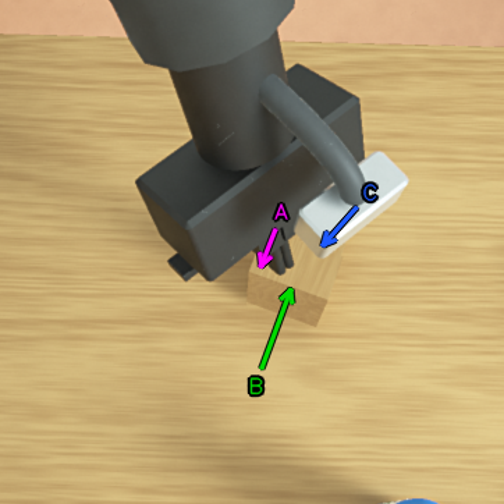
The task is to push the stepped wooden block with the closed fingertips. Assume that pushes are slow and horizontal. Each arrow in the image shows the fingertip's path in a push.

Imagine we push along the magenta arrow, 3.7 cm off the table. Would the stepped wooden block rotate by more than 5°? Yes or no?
Yes
